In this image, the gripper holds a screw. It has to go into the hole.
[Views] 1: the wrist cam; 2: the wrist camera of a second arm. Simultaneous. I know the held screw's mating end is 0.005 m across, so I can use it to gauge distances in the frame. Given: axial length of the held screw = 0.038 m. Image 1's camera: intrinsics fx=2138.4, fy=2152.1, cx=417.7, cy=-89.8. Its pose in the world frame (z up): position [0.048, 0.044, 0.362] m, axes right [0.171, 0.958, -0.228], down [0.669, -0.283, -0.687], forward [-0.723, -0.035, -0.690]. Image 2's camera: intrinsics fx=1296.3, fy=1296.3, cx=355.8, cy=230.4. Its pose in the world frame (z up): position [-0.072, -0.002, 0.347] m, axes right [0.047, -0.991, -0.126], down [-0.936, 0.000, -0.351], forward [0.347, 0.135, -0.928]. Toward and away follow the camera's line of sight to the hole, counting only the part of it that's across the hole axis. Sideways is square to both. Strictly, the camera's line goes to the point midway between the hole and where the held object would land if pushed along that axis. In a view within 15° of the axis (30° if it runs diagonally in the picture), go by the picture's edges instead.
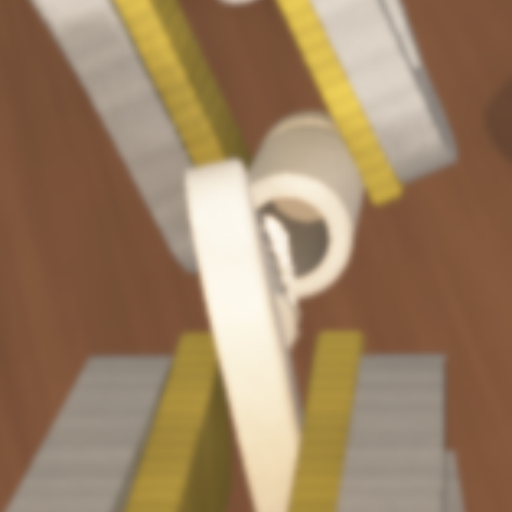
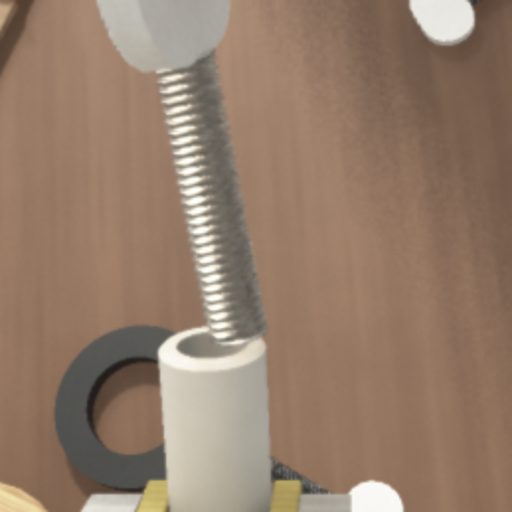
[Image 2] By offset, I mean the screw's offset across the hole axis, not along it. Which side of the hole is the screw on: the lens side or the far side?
the lens side

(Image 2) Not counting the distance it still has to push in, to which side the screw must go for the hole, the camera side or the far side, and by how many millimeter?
To the far side, 1 mm.

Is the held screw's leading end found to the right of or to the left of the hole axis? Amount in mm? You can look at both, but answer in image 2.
Right, 2 mm

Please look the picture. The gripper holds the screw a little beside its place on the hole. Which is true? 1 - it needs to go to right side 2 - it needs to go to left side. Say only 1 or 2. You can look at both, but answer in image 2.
2

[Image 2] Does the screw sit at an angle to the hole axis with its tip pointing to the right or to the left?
Right
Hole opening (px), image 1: (287, 238)
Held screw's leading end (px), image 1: (251, 247)
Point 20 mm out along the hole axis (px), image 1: (257, 325)
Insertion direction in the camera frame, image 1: [0.03, -0.11, 0.99]
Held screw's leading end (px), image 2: (239, 334)
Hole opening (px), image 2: (212, 344)
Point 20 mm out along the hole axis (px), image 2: (198, 103)
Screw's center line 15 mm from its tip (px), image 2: (204, 157)
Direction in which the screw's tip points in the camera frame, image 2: [0.15, 0.94, 0.32]
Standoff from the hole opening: 1 mm
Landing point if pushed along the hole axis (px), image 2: (239, 347)
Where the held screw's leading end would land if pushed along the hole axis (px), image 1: (253, 243)
